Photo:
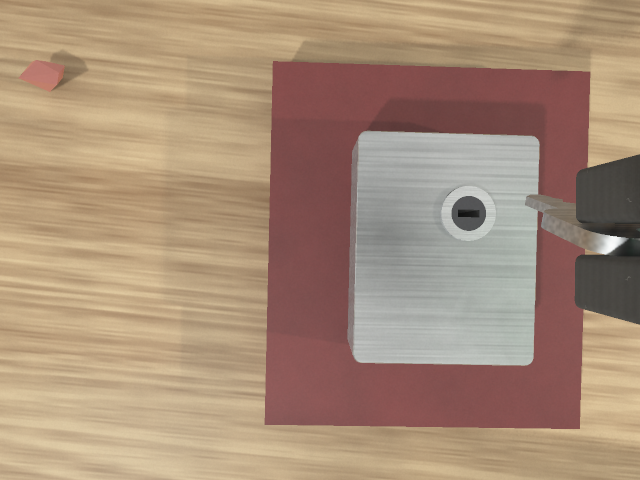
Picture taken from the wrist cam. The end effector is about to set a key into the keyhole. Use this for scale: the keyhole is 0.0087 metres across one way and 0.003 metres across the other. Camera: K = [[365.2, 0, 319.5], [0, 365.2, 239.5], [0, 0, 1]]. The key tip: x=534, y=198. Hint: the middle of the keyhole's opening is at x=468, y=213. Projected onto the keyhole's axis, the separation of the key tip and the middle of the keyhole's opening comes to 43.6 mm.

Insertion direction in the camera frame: [-0.02, -0.01, 1.00]
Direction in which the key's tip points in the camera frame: [0.02, -0.31, 0.95]
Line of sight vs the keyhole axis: 23°
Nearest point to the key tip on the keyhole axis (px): x=534, y=203
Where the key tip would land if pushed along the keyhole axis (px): x=468, y=210
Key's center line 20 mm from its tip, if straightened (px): x=587, y=189

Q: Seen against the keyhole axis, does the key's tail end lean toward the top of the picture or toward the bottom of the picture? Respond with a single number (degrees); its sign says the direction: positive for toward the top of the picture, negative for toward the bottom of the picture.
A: -17

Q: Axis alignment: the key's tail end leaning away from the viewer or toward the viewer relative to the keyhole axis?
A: Toward
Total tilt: 18°
